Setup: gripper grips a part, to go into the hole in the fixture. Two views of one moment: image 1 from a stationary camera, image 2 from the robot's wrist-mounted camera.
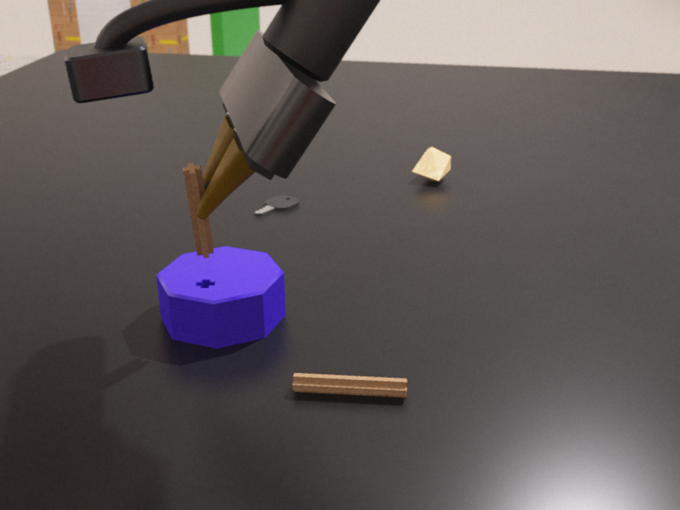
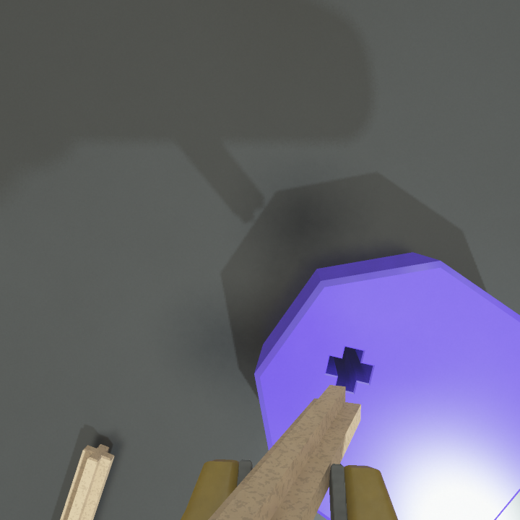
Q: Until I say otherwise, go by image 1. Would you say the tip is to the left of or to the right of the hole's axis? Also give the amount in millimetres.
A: right, 1.7 mm

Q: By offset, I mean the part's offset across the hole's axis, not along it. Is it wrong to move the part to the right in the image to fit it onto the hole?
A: Yes

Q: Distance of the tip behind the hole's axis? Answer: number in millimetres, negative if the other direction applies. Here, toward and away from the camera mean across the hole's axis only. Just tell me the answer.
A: -4.6

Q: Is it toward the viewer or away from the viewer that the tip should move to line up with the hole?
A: away

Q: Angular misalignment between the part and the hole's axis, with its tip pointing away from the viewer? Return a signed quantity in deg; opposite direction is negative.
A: 15.8

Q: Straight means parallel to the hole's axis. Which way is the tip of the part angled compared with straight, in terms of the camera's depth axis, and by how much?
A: Away from the camera, 15.8°

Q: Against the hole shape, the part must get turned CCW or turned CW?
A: CW

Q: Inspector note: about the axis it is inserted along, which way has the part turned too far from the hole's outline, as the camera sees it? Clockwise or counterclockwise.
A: counterclockwise
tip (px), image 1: (205, 253)
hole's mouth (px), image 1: (205, 283)
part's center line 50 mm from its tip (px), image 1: (194, 186)
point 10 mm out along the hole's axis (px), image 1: (204, 269)
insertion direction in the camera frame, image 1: [0.01, 0.90, 0.43]
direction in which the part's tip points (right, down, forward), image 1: [0.02, 0.75, 0.66]
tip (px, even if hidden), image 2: (337, 408)
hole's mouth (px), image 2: (349, 369)
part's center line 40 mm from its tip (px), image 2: (280, 494)
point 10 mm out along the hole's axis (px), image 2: (353, 382)
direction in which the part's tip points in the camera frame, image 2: [0.35, -0.01, 0.94]
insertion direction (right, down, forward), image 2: [0.08, -0.09, 0.99]
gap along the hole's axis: 22.7 mm
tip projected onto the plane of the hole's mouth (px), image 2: (331, 374)
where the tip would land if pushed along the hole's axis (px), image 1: (208, 286)
